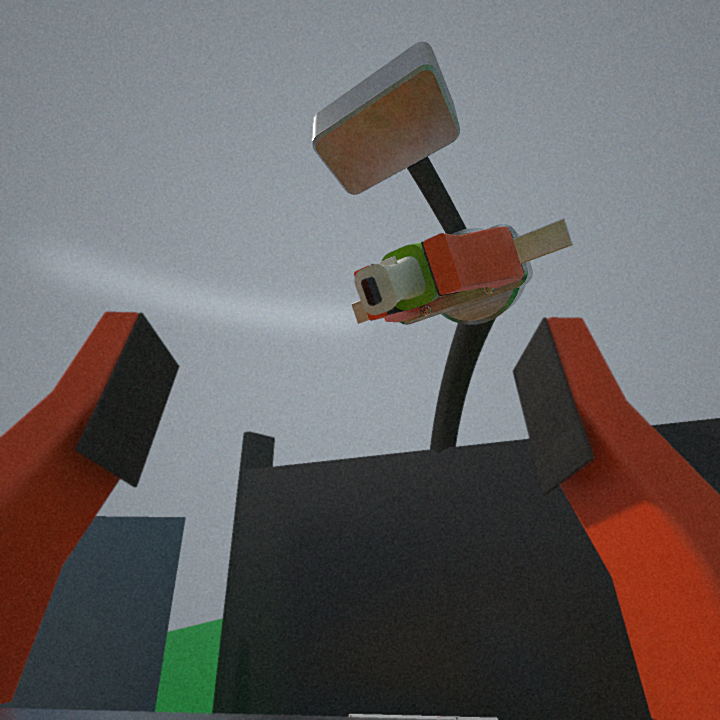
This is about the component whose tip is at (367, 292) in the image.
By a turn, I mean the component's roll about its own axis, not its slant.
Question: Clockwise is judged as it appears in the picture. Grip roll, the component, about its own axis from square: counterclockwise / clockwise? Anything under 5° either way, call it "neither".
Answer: neither
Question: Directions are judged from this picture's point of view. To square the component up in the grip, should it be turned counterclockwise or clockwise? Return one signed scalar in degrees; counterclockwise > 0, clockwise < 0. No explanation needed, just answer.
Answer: +1.2
